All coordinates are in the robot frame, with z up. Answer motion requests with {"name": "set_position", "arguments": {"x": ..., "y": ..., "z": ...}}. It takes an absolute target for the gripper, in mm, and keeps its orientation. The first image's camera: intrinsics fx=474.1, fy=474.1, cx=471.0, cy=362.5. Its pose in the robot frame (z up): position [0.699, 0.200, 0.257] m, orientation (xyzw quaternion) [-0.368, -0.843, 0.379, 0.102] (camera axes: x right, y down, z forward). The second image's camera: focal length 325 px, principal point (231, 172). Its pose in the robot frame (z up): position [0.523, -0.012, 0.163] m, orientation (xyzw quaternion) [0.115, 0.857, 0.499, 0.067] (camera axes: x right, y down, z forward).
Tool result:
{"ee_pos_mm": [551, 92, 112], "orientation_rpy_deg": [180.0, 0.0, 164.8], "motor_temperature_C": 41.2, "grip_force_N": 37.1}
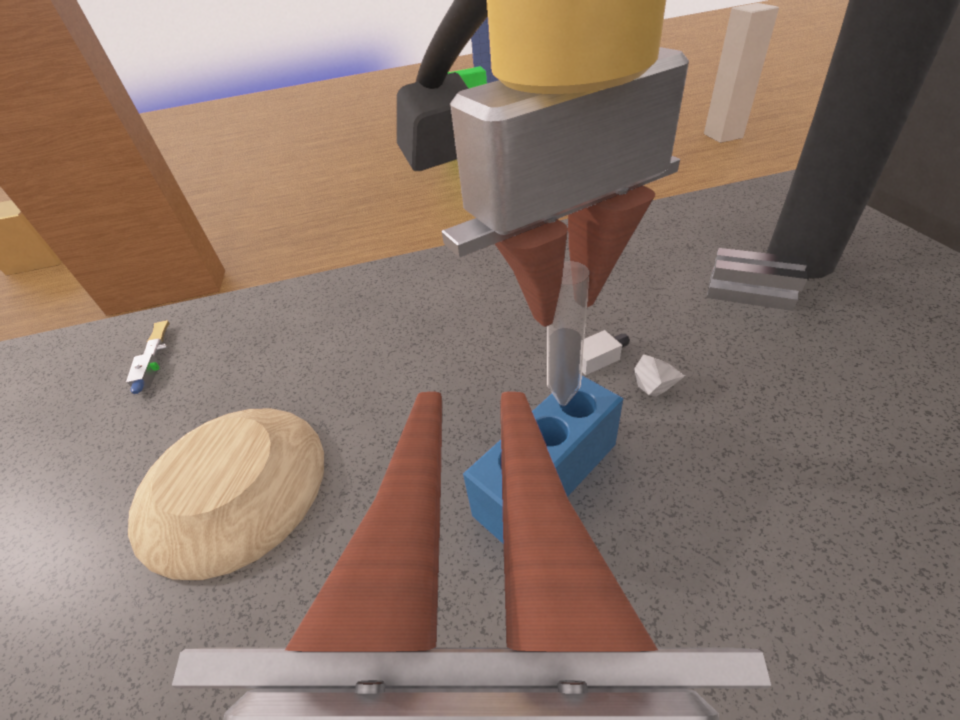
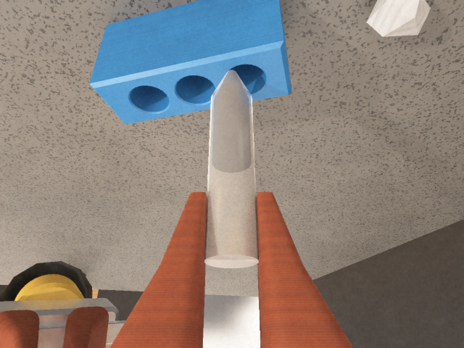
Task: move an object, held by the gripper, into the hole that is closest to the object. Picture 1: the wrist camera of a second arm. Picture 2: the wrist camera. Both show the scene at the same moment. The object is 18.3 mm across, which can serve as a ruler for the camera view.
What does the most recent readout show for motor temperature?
41.2 C
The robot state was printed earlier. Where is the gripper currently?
[551, 92, 112]
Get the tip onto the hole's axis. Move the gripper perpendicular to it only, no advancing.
{"name": "set_position", "arguments": {"x": 546, "y": 99, "z": 112}}
